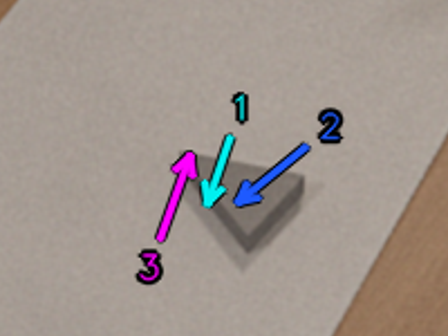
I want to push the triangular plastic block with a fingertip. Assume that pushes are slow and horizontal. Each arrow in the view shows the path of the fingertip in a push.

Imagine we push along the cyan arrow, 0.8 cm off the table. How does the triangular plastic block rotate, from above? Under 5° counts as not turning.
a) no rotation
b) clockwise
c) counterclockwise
c
